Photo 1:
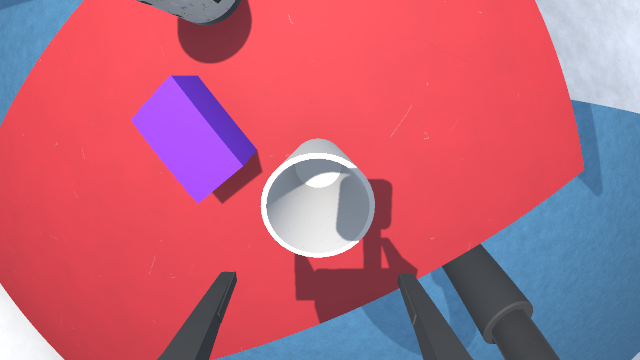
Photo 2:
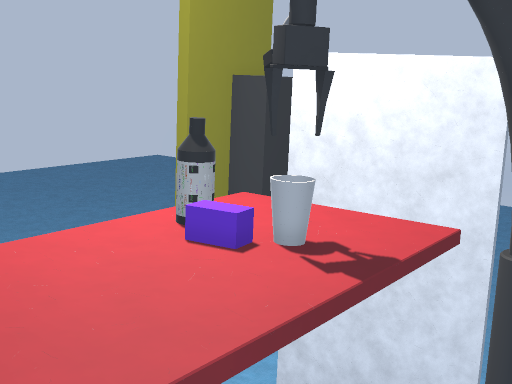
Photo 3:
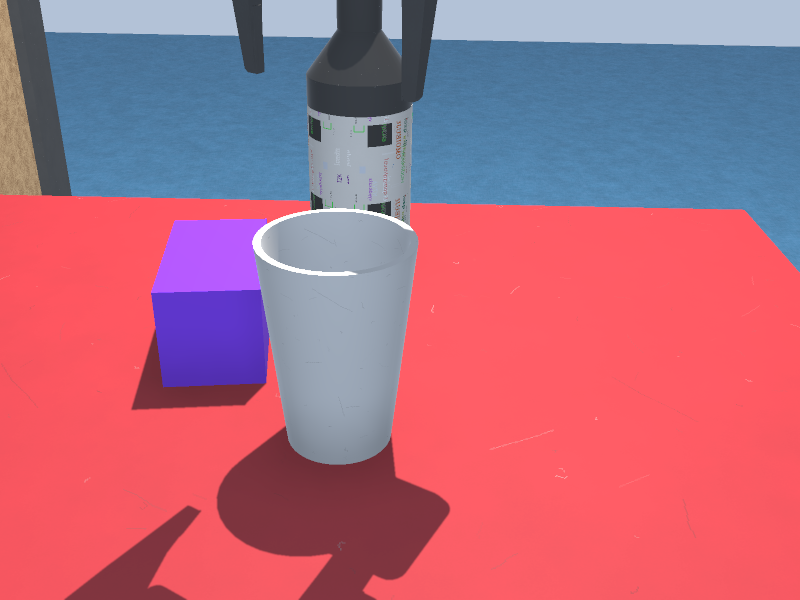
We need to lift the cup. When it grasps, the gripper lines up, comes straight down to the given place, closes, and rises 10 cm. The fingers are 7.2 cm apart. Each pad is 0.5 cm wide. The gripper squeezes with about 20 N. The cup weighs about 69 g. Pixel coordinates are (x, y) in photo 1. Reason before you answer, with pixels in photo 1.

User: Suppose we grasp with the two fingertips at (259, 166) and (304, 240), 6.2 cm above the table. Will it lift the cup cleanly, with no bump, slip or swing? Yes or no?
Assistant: Way in: clear.
The fingers overlap it by 4.4 cm from their tips.
They meet a corner or a slope.
That's too steep for friction to hold.
Answer: No
